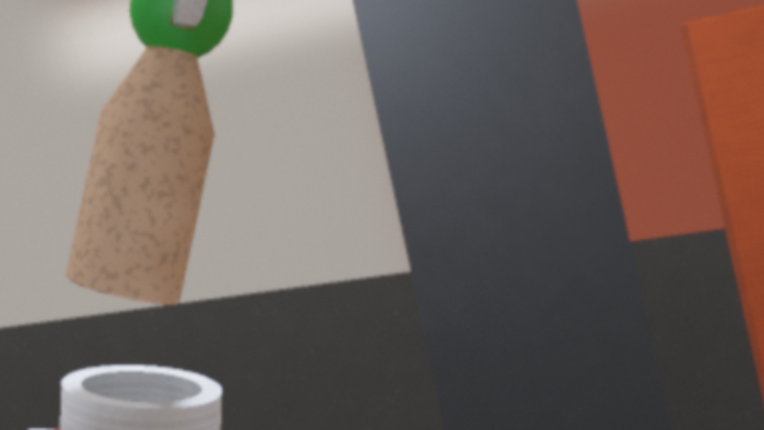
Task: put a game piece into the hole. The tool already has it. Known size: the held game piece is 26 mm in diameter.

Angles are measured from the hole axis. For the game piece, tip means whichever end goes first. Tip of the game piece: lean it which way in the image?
Right
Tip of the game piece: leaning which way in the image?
Left
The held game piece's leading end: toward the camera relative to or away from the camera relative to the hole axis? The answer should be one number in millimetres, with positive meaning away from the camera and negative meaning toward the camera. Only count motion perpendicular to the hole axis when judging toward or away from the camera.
3.6
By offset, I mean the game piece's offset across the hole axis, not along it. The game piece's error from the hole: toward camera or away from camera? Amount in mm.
Away from camera, 3.6 mm.
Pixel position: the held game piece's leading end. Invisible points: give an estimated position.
(122, 288)
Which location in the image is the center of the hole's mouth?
(141, 385)
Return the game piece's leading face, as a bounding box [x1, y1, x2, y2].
[67, 274, 177, 304]
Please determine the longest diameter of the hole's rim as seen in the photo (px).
123
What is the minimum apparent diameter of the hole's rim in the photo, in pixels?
32
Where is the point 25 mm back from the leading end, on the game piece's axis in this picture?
(145, 178)
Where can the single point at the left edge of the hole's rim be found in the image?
(80, 382)
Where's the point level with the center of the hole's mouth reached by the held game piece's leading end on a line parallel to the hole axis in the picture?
(119, 380)
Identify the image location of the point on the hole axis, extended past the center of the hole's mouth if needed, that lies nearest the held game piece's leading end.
(144, 291)
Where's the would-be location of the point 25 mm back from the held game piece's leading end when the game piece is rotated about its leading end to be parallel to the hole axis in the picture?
(126, 175)
